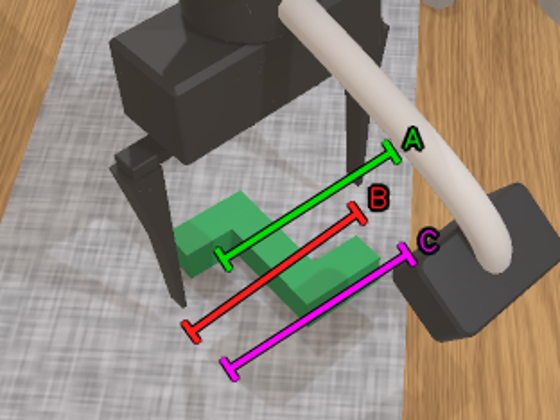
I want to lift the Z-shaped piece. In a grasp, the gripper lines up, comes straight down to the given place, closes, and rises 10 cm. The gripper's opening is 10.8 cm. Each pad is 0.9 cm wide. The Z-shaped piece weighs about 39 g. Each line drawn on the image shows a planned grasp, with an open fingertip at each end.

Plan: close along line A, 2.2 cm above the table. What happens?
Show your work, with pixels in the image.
Open fingertips: (223, 259) and (391, 152)
Way in: clear.
Between the pads: nothing. They close 0.4 cm short of it.
Answer: The fingers miss it, and close on air.
